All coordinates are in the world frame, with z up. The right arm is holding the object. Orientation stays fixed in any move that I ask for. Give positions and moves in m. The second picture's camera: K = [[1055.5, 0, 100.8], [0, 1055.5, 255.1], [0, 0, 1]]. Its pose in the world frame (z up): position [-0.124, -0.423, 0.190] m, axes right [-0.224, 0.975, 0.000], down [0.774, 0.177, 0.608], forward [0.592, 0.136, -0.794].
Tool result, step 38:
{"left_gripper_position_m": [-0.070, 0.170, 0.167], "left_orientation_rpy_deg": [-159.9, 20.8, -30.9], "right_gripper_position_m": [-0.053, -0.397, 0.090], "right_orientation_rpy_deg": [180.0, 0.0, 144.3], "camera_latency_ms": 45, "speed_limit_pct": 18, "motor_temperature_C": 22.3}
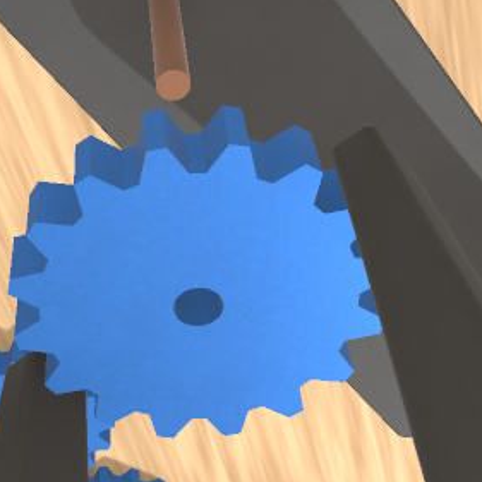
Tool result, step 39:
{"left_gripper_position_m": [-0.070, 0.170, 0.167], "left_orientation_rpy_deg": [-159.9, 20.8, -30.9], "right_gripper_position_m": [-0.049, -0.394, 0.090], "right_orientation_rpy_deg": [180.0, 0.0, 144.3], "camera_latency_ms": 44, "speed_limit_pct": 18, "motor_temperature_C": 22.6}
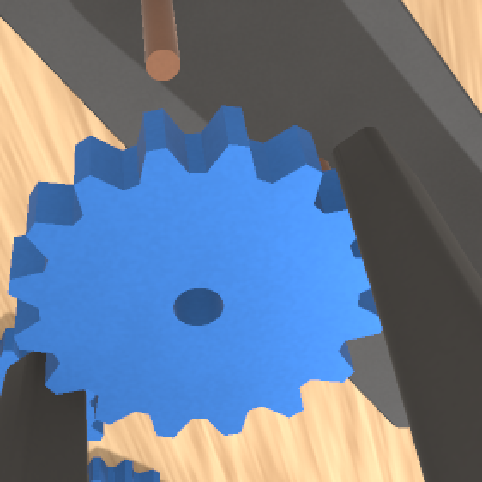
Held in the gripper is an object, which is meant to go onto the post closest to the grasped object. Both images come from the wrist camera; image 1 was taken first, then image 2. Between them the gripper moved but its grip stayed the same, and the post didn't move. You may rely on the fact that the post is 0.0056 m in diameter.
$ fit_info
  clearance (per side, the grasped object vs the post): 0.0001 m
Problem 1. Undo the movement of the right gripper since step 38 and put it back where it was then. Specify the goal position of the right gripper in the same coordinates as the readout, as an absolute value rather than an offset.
[-0.053, -0.397, 0.090]
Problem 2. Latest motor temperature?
22.6 C
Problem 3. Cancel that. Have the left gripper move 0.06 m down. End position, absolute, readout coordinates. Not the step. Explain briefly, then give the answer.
Now at [-0.070, 0.170, 0.167]
Move by [0.000, 0.000, -0.060]
x: -0.070 + 0.000 = -0.070
y: 0.170 + 0.000 = 0.170
z: 0.167 - 0.060 = 0.107
=> [-0.070, 0.170, 0.107]
